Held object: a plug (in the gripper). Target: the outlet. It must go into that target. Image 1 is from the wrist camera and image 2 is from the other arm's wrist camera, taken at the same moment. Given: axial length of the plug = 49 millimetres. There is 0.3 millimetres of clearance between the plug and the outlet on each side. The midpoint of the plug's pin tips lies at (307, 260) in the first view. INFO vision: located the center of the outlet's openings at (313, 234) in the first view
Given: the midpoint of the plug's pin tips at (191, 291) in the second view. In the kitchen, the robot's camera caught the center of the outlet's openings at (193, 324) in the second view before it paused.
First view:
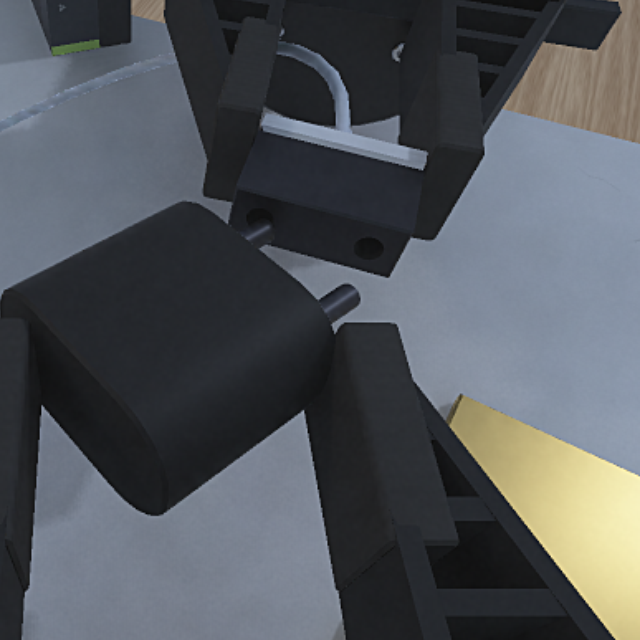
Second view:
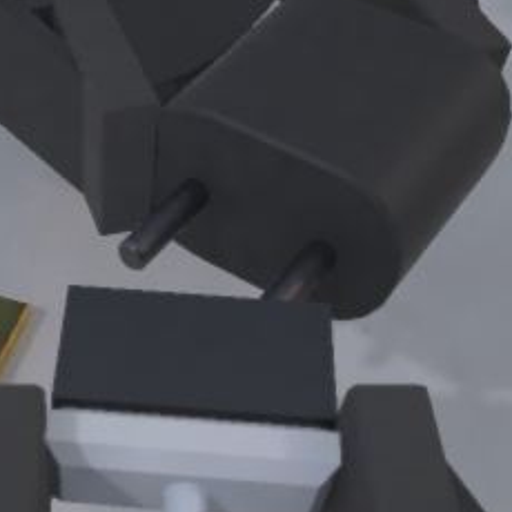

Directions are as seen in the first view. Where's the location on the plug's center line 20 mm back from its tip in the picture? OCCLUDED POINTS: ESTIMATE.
(221, 313)
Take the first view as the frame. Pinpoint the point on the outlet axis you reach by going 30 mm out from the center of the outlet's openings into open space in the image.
(274, 366)
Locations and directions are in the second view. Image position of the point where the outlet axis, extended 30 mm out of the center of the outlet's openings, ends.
(201, 161)
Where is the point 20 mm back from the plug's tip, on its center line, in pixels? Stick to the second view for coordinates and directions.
(275, 201)
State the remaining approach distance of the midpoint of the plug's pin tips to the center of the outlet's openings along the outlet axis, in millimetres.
5.9 mm
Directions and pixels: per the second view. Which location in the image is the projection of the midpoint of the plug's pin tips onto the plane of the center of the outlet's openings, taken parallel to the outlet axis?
(189, 327)
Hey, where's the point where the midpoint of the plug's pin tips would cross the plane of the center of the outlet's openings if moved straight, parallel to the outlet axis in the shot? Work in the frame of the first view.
(314, 237)
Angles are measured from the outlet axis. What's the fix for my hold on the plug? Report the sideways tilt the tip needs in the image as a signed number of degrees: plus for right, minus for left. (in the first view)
-31°
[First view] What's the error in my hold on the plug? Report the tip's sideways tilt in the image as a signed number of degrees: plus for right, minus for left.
31°
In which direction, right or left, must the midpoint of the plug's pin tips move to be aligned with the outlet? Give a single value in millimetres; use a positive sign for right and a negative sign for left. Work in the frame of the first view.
-0.3
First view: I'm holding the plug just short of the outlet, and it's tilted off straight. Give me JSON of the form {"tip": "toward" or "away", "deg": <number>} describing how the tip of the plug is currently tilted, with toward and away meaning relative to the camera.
{"tip": "away", "deg": 4}
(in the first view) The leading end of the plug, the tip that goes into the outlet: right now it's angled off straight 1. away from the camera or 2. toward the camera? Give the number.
1
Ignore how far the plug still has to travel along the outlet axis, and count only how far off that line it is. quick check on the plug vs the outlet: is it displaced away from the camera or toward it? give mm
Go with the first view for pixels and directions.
away from the camera, 0.7 mm
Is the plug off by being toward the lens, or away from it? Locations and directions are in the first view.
Away from the lens, 0.7 mm.
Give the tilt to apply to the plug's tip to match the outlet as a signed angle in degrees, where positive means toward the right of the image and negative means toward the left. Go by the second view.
+32°
